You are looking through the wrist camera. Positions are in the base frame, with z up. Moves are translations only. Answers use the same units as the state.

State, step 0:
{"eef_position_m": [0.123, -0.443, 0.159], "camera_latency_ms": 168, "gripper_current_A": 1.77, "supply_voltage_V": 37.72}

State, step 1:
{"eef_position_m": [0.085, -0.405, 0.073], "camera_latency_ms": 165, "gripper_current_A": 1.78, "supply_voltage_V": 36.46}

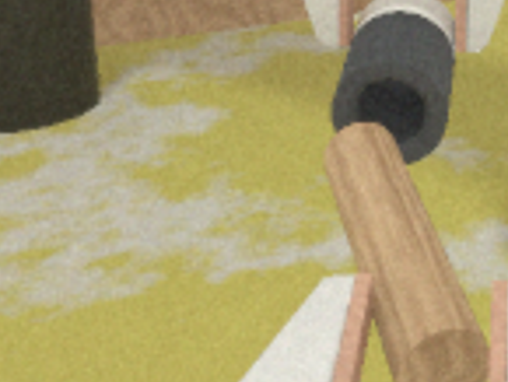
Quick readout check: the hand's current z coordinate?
0.073 m
